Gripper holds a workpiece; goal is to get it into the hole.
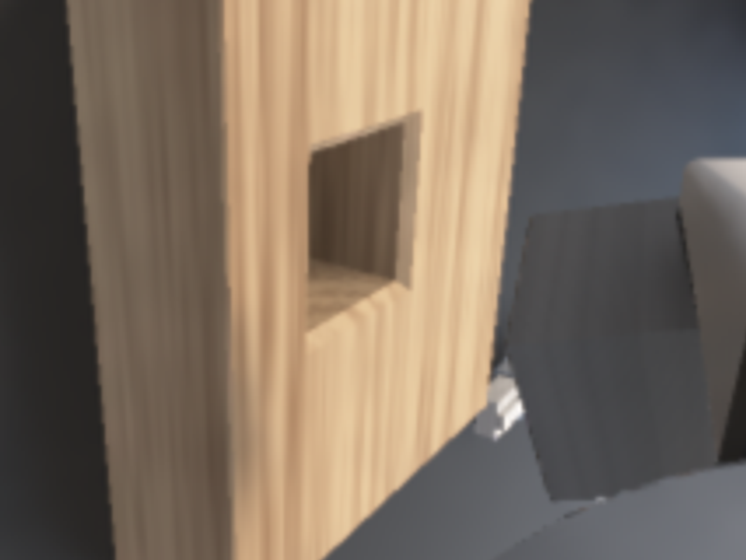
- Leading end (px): (538, 356)
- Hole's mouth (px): (366, 227)
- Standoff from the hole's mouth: 36.2 mm
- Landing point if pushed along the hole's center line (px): (301, 288)
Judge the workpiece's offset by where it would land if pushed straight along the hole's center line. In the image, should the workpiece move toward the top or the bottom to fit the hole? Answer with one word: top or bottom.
top
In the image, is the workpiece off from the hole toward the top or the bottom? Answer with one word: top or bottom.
bottom
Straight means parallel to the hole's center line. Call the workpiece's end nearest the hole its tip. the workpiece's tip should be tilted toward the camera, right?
no
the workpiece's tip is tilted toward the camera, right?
yes
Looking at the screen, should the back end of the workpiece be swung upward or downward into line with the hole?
downward
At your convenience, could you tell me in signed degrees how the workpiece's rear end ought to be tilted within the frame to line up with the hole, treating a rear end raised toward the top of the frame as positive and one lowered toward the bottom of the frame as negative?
-20°
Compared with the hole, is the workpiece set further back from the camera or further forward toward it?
Further forward
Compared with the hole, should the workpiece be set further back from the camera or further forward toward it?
Further back
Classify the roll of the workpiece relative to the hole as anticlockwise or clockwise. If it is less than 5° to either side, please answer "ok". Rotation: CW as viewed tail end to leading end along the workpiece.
Anticlockwise
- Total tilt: 21°
